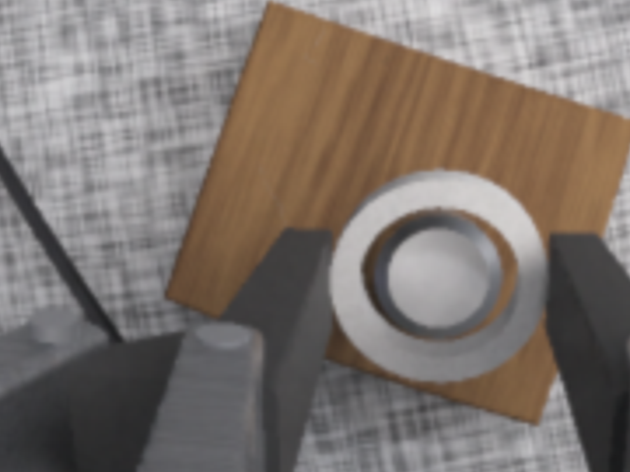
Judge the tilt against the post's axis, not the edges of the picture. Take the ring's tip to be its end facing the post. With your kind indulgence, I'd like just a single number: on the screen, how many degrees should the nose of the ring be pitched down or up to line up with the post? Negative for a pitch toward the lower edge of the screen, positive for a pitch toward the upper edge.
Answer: -13°
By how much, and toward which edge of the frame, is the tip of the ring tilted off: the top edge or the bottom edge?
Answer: 13° toward the top edge
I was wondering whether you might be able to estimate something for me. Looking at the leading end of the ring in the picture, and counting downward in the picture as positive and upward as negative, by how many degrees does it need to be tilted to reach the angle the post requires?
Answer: +13°
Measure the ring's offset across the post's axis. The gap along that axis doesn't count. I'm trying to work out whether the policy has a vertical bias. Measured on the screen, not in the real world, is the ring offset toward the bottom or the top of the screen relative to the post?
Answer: Top
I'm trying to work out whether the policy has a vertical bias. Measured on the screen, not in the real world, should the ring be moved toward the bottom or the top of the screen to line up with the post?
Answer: Bottom
